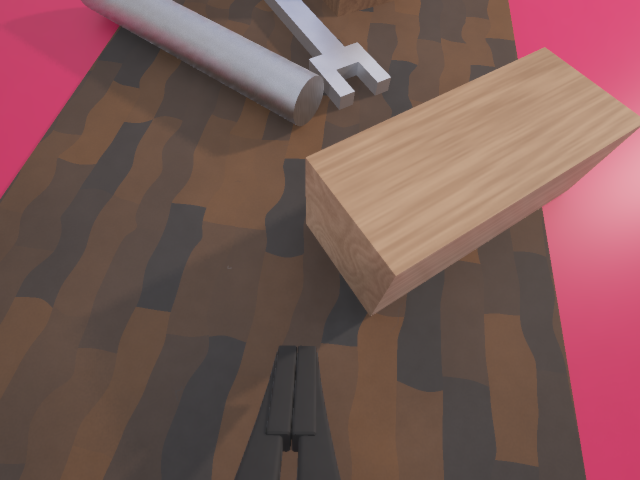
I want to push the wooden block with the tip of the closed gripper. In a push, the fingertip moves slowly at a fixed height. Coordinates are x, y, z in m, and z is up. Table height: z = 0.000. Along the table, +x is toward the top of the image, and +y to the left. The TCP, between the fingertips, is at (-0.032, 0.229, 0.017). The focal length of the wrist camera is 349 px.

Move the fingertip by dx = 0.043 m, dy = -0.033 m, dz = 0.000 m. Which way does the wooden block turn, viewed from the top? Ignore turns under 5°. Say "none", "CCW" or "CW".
none
